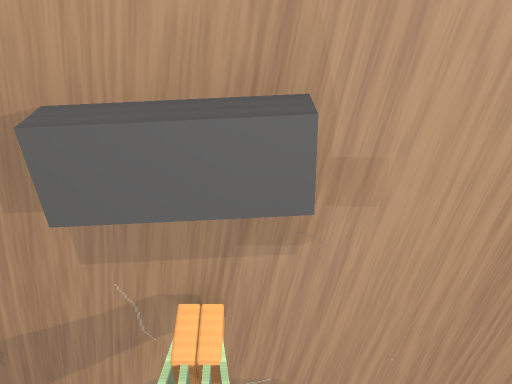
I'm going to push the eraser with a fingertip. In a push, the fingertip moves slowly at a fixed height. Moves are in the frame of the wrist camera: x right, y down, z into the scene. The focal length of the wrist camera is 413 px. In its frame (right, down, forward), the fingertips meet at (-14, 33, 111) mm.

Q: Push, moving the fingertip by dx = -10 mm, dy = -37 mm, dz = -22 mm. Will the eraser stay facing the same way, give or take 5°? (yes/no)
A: no
